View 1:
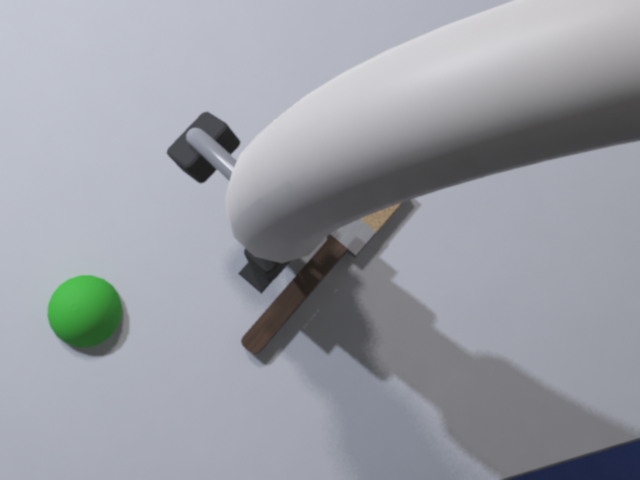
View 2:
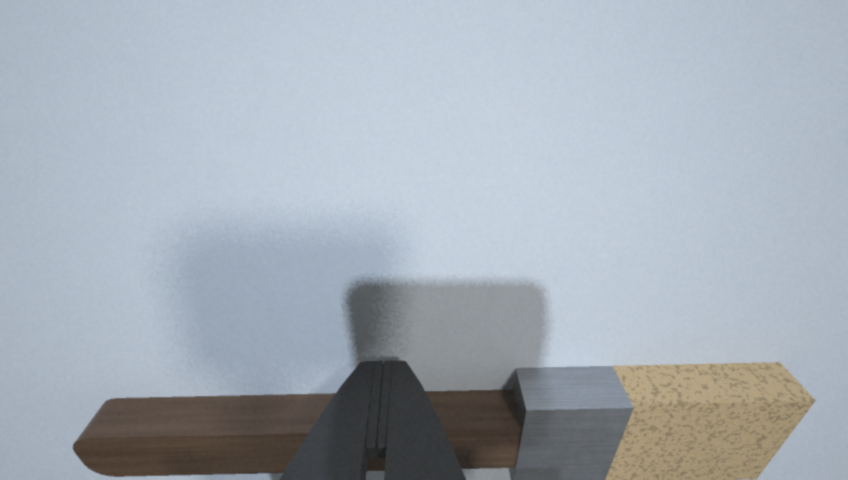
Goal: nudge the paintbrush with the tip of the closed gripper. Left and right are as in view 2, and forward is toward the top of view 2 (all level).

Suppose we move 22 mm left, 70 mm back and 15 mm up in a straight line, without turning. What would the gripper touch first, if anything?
The paintbrush
